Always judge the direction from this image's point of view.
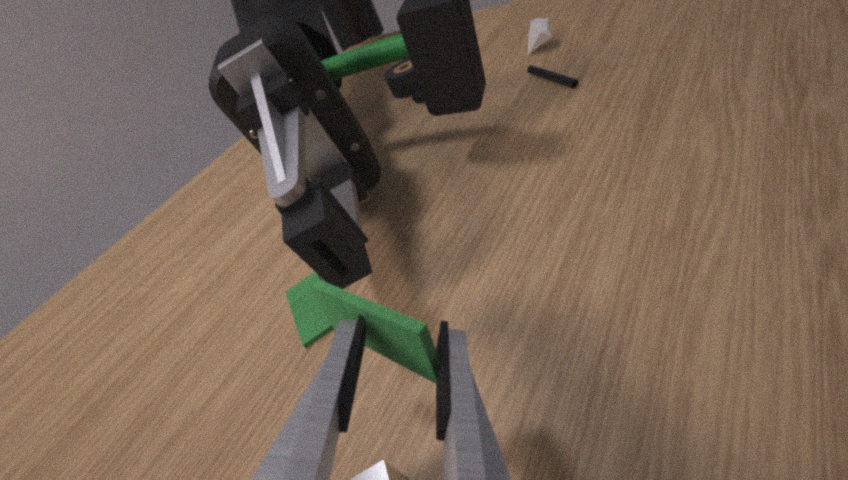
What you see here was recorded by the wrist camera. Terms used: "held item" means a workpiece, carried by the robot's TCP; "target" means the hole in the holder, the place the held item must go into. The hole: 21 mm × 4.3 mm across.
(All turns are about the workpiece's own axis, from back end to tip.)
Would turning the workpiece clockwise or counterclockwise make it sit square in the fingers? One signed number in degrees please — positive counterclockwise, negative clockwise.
-32
